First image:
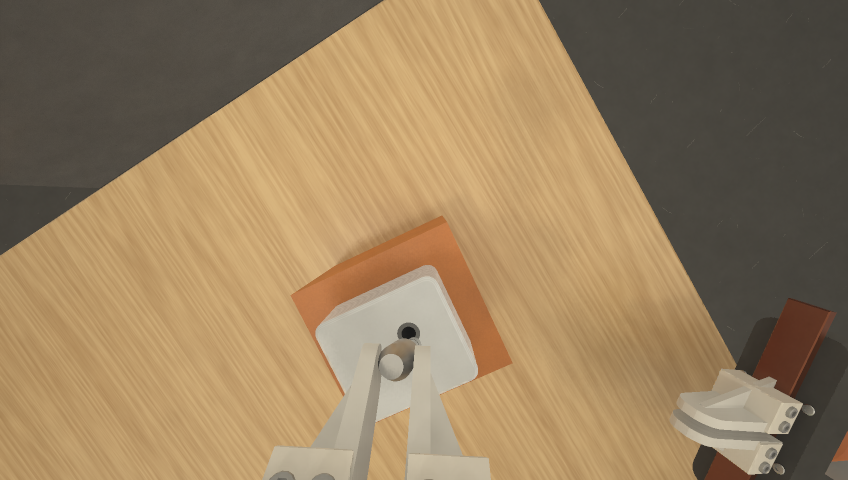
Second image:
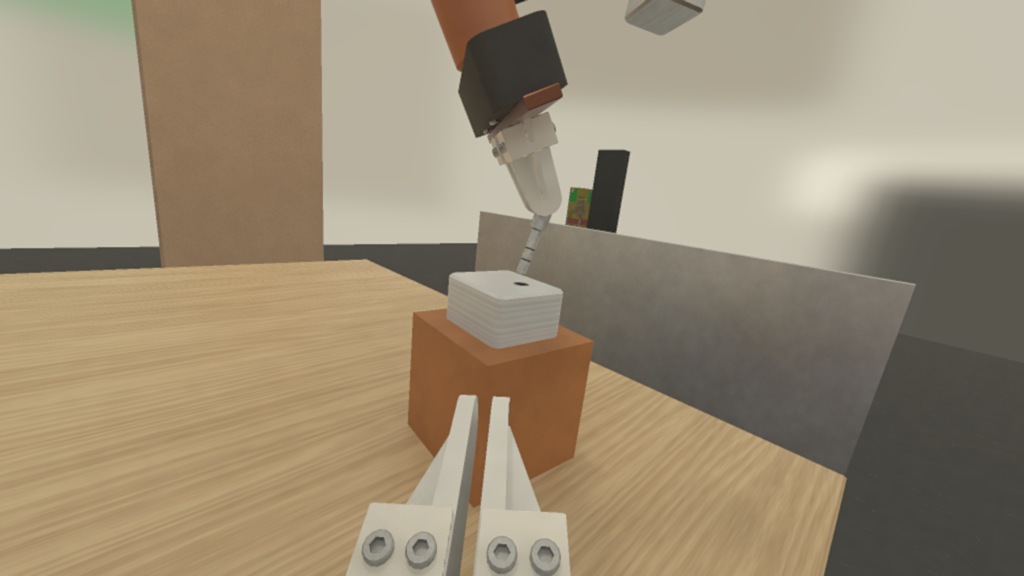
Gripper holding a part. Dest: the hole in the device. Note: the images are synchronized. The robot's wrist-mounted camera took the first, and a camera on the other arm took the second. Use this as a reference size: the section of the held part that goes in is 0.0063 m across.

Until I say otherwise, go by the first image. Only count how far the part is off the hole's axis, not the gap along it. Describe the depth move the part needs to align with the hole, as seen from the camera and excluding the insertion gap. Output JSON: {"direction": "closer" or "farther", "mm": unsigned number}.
{"direction": "closer", "mm": 1.7}
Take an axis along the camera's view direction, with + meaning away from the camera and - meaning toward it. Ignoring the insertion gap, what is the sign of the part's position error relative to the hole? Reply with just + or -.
+
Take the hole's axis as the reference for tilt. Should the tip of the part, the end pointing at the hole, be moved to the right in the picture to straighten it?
No
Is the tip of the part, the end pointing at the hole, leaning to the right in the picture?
Yes
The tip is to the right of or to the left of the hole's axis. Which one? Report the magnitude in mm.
right, 3.1 mm
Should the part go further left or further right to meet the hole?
left
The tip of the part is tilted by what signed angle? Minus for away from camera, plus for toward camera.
-15°
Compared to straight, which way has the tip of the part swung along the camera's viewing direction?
Away from the camera
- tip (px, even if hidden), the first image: (414, 344)
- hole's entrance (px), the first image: (408, 333)
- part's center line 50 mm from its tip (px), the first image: (394, 363)
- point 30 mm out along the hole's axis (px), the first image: (403, 363)
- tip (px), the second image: (520, 273)
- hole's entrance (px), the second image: (521, 284)
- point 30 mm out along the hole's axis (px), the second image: (526, 238)
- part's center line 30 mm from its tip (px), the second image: (537, 229)
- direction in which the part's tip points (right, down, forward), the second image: [-0.35, 0.93, 0.10]
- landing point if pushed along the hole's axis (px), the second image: (519, 285)
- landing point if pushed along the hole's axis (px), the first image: (414, 338)
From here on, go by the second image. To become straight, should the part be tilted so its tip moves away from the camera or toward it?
It should be tilted so its tip moves away from the camera.
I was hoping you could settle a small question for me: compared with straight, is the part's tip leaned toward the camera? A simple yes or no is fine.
Yes
